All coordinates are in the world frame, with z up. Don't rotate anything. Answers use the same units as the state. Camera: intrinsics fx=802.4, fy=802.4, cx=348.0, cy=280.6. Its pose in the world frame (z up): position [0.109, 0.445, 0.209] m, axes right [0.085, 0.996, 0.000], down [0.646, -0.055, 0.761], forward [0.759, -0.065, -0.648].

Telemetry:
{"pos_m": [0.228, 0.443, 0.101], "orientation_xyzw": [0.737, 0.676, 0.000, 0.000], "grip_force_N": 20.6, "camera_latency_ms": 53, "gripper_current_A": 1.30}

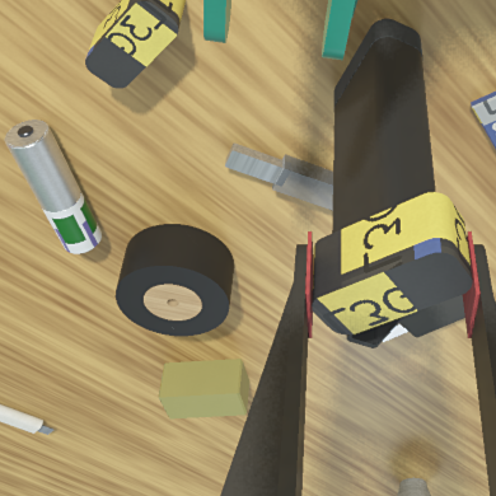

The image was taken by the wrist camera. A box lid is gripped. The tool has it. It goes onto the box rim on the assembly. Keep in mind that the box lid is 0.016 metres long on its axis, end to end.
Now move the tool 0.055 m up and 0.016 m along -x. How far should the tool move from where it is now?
[-0.016, 0.000, 0.055]
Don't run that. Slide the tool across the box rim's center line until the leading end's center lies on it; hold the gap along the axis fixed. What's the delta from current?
[0.027, -0.002, 0.000]
